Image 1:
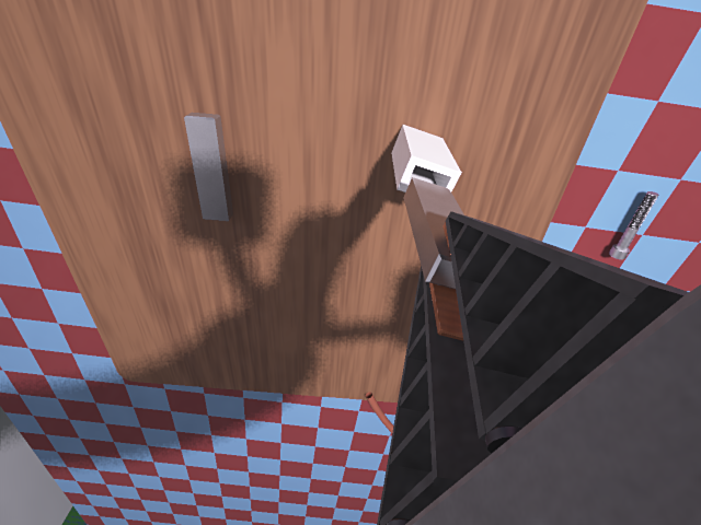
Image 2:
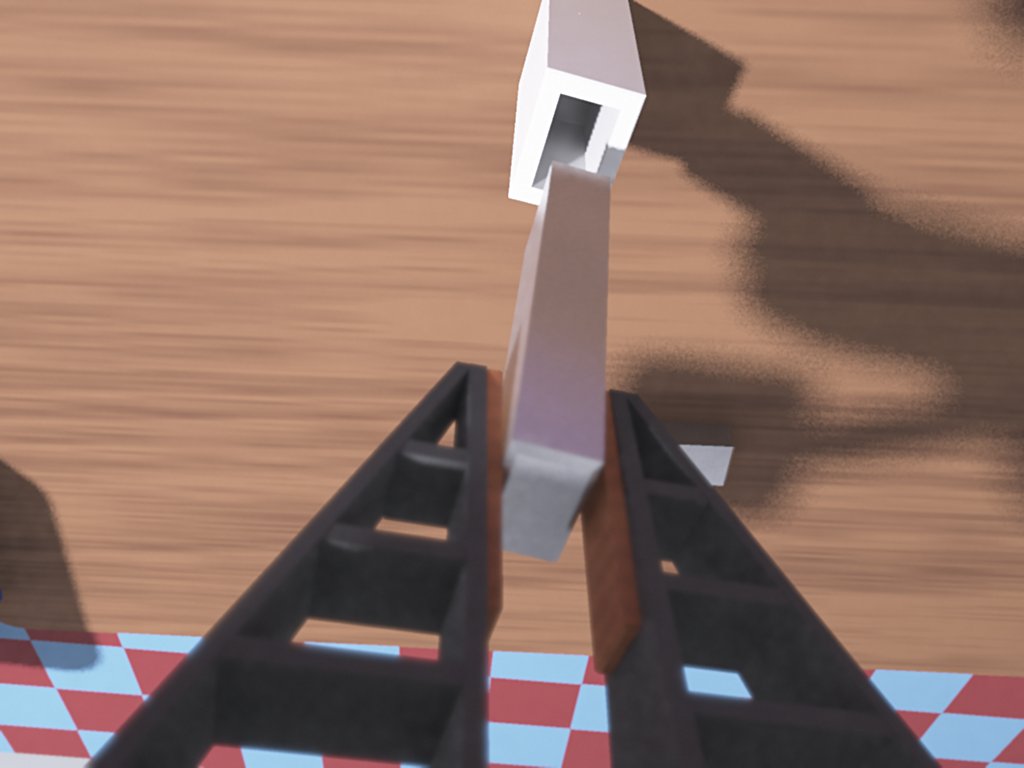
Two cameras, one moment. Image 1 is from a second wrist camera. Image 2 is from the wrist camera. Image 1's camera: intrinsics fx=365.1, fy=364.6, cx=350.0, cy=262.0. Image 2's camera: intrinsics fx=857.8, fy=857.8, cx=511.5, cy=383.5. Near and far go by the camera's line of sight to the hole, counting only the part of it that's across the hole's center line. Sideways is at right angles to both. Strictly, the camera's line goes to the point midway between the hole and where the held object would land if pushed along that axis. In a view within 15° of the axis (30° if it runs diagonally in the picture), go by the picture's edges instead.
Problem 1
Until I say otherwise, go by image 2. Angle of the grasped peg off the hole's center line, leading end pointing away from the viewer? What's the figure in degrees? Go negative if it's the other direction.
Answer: 1.0
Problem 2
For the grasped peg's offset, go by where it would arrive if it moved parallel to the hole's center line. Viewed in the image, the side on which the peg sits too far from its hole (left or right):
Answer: Left
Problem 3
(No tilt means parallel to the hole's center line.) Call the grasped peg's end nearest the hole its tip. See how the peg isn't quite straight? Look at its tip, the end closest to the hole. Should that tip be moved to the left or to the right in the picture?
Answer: Left
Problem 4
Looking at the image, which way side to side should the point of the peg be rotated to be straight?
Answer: Left
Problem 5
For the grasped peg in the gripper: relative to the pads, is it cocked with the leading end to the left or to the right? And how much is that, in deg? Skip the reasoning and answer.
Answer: Right, 6.4°
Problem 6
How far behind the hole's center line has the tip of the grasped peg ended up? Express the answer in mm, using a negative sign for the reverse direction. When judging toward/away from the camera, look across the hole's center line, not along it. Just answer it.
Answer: 3
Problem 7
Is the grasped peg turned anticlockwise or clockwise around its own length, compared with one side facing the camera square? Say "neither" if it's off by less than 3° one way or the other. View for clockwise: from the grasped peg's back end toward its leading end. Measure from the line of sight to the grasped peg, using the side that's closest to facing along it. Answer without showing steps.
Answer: Clockwise
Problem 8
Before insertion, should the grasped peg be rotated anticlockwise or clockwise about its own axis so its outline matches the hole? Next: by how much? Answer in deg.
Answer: Clockwise, 0.8°
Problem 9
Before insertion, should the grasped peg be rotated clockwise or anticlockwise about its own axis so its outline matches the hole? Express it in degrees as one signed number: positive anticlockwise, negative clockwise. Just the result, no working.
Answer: -0.8
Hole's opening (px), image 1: [428, 181]
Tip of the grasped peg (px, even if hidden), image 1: [425, 192]
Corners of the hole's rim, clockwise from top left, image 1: [415, 164], [452, 177], [441, 197], [406, 186]
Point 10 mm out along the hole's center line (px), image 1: [431, 190]
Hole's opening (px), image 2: [574, 149]
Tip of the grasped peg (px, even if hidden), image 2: [566, 212]
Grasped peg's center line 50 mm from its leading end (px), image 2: [543, 433]
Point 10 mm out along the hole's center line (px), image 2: [575, 178]
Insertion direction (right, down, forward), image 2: [0.04, -0.65, 0.76]
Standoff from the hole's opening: 15 mm
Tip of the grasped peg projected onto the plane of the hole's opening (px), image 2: [566, 168]
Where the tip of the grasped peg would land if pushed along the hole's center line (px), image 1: [421, 178]
